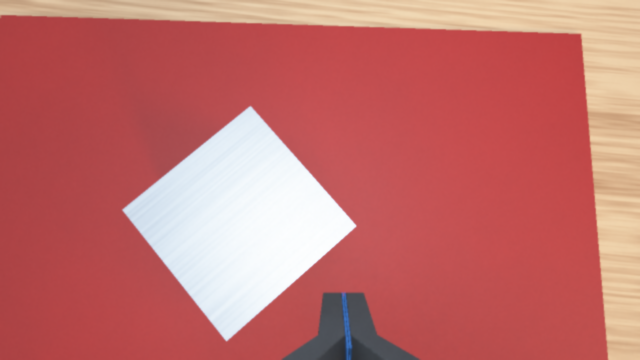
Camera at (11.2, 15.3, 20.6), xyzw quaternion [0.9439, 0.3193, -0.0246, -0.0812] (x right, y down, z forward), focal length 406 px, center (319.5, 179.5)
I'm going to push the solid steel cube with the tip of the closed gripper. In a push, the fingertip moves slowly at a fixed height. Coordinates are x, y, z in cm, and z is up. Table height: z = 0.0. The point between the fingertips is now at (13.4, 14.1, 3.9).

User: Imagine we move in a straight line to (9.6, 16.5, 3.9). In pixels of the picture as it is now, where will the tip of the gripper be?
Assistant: (305, 202)

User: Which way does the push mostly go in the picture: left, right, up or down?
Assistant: up

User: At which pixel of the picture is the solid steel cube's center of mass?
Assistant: (252, 223)

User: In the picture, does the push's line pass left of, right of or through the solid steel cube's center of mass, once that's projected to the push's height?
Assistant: Right of it

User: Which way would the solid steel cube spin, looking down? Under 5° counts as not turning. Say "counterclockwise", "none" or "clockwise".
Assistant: counterclockwise

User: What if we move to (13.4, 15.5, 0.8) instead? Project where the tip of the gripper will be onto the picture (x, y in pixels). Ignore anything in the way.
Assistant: (356, 274)
